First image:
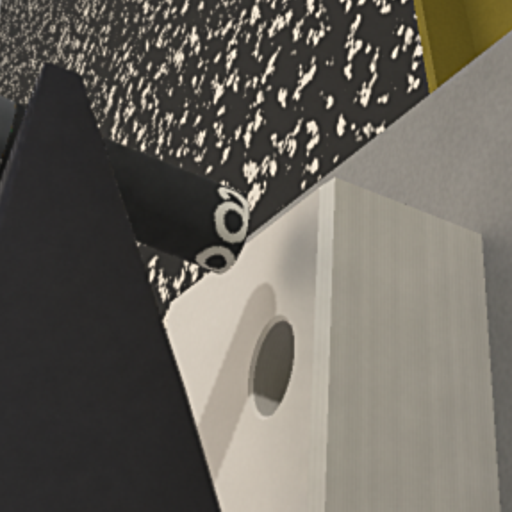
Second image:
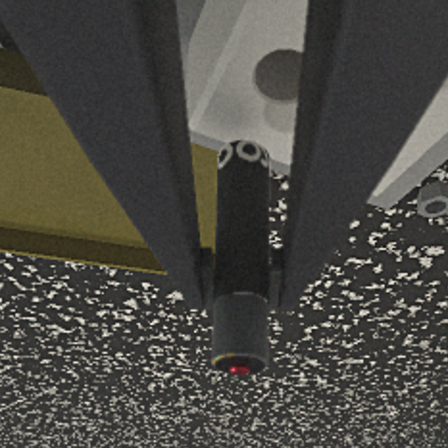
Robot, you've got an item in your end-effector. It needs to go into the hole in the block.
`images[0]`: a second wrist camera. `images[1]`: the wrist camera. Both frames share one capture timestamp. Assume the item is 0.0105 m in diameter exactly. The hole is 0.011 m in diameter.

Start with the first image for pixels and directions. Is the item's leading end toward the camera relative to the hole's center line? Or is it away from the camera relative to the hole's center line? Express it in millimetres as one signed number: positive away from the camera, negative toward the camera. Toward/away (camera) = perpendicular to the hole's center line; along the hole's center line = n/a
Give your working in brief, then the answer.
The first image: tip at (232, 233), hole at (270, 366)
The second image: tip at (244, 158), hole at (284, 78)
Let g be the gap along the axis, d the offset away from the first image's camera, and s the offset downward in the first image
s ≈ -13.0 mm
In the first image it looks 8.1 mm out along the axis: 0.92 g + 0.4 d + 0.02 s = 8.1
In the second image it looks -8.3 mm across the axis (right is positive): 0.57 d + 0.82 s = -8.3
Solving: g = 7.3 mm, d = 4.1 mm
Answer: 4.1

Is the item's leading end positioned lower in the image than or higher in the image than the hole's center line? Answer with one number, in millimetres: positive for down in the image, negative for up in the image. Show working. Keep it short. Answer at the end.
Tip at (232, 233), hole at (270, 366)
Gap along the axis ≈ 7.2 mm
Pushed straight in, it lands at (284, 253)
Its miss has a component of 110.5 px up in the image
Scale that way ≈ 8.52 px/mm
Offset = 110.5 / 8.52 = 13.0 mm
Answer: -13.0
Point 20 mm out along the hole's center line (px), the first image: (116, 306)
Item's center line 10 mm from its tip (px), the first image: (160, 204)
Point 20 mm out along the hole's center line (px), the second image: (285, 176)
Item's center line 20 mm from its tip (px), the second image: (242, 248)
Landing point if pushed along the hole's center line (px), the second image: (244, 126)

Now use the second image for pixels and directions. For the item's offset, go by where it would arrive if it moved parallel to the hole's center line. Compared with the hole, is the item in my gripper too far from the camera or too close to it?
It's too far from the camera.

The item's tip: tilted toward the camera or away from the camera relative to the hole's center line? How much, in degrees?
1° away

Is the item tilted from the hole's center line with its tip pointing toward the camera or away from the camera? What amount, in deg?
1° away
